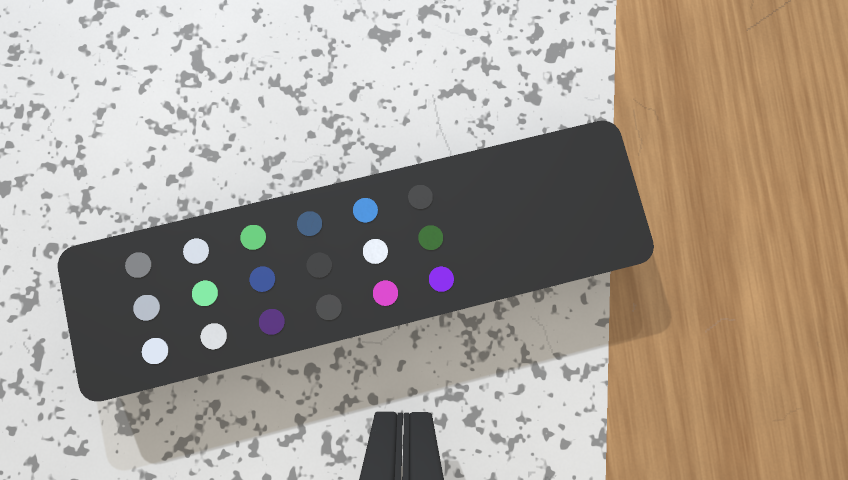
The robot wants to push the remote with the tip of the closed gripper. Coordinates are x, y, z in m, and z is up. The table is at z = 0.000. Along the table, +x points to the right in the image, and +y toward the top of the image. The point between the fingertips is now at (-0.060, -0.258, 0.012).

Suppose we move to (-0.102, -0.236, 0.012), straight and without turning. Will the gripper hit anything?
Yes.
